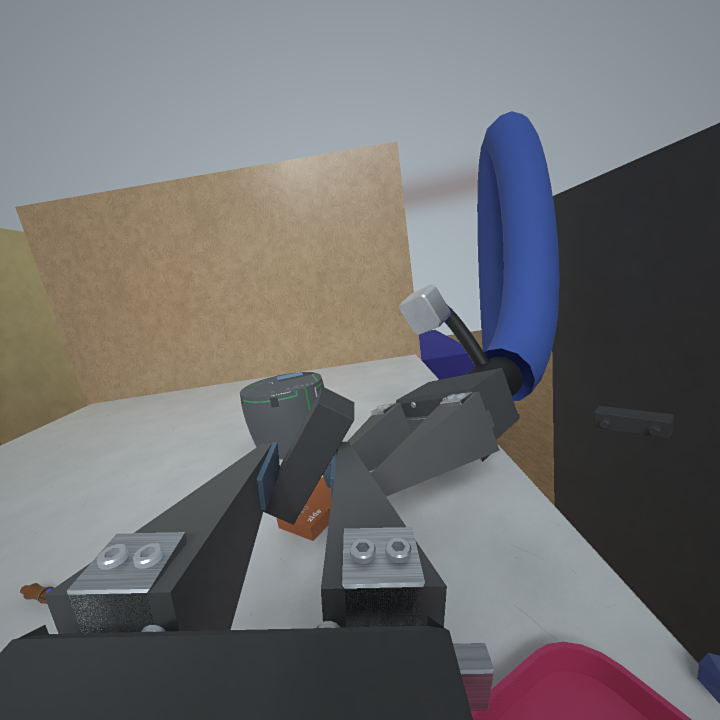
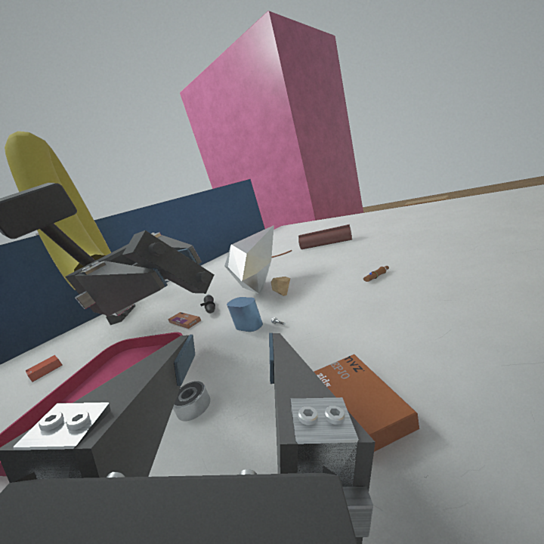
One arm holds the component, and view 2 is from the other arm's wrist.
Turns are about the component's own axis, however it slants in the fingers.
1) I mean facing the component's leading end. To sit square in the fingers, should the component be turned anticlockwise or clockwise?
Clockwise

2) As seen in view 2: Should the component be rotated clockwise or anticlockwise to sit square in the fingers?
Clockwise

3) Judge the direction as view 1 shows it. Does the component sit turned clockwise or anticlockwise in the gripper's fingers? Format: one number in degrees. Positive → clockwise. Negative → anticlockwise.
29
